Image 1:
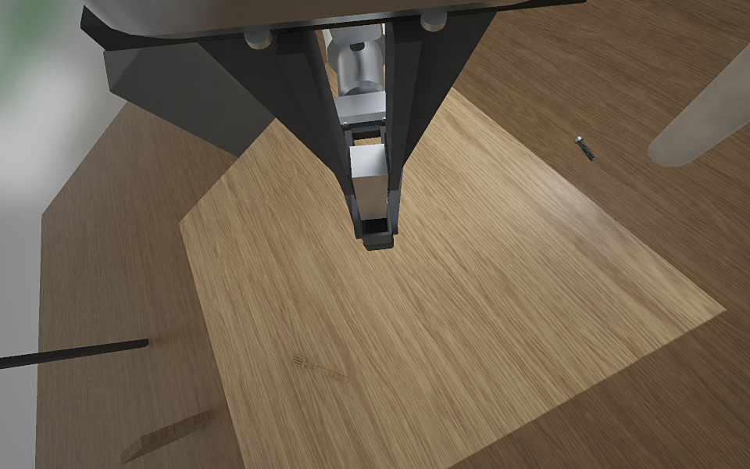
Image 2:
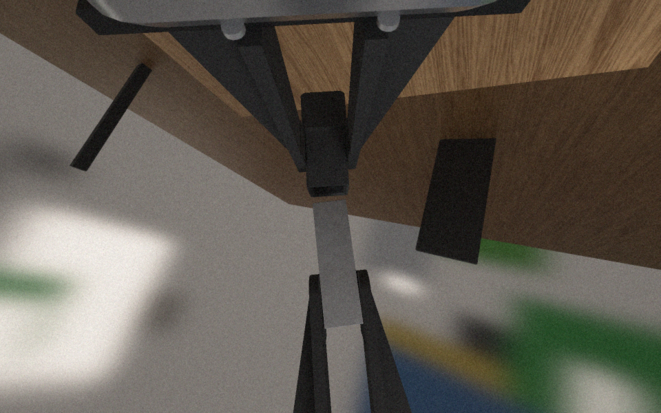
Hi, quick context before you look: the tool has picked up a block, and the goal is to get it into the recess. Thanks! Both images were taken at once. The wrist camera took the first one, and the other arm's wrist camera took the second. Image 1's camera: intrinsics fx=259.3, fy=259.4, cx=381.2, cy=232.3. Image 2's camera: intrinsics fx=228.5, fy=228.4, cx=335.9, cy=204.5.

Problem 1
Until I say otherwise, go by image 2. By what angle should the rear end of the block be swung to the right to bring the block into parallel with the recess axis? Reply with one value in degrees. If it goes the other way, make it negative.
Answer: -3
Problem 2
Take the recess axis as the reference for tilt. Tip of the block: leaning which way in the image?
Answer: Left
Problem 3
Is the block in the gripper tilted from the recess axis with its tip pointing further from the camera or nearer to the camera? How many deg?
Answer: 5 degrees further
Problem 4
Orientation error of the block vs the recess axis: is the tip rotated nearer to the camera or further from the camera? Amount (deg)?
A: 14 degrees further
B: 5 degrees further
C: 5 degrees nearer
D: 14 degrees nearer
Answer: B
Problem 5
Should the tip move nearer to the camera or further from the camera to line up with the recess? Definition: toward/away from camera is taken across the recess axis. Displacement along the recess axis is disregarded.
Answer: further
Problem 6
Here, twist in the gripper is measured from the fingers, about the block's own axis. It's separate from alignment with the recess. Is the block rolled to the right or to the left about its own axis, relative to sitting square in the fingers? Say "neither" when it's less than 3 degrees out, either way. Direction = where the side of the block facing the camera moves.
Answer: neither
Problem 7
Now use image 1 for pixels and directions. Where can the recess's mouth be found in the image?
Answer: [374, 220]
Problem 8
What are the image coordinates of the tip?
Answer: [372, 207]
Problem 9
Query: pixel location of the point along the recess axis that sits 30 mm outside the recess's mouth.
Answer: [370, 208]
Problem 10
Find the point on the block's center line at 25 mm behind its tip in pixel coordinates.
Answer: [371, 191]
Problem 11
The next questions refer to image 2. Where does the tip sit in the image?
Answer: [329, 205]
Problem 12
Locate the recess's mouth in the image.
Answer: [328, 191]
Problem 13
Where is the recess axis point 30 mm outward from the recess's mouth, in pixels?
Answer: [331, 241]
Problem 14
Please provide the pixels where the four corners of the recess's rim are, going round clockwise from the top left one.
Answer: [311, 187], [344, 185], [343, 194], [314, 196]
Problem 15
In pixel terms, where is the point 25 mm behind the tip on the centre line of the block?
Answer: [335, 250]
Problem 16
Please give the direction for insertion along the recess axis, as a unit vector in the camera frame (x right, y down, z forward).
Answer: [-0.06, -0.98, 0.21]
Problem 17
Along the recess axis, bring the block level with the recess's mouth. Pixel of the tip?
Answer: [328, 188]
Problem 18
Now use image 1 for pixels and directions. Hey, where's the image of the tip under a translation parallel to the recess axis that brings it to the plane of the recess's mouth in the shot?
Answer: [373, 211]
